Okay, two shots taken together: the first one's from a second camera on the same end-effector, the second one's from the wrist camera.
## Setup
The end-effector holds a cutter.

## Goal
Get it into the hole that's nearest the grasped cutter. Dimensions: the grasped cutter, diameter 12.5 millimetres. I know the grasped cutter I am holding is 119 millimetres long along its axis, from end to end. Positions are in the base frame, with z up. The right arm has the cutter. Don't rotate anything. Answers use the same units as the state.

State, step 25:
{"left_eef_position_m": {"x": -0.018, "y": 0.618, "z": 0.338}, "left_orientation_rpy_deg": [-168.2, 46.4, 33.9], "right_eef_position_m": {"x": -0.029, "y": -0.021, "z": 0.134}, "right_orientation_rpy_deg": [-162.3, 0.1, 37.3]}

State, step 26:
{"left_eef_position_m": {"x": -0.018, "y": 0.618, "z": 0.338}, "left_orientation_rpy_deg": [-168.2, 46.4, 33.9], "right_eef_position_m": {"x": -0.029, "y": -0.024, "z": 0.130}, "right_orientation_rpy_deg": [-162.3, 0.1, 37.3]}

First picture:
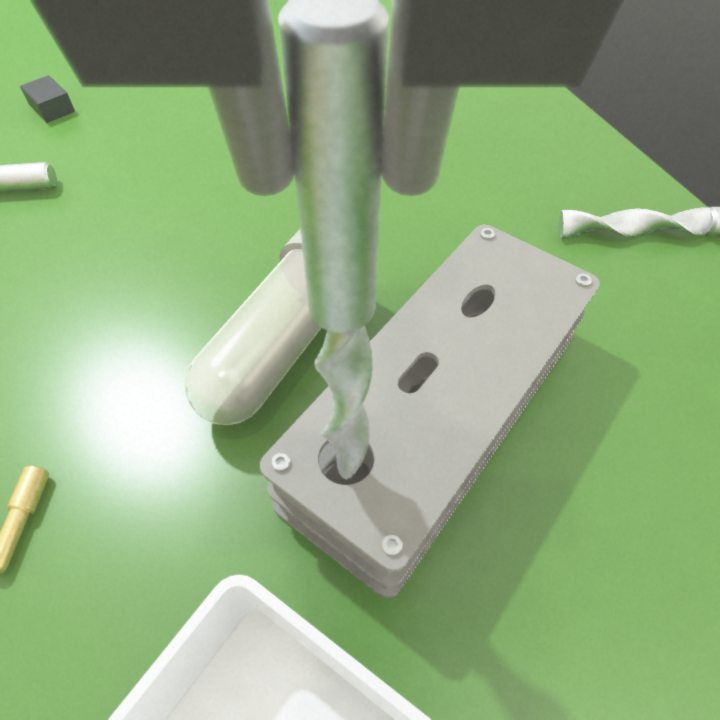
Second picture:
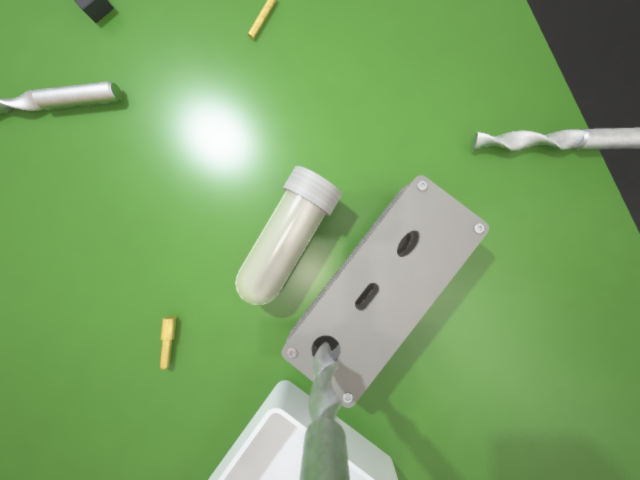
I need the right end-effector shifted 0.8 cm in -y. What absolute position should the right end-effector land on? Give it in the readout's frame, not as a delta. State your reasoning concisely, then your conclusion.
Now at {"x": -0.029, "y": -0.024, "z": 0.130}
Move by {"x": 0.000, "y": -0.008, "z": 0.000}
x: -0.029 + 0.000 = -0.029
y: -0.024 - 0.008 = -0.032
z: 0.130 + 0.000 = 0.130
Final answer: {"x": -0.029, "y": -0.032, "z": 0.130}
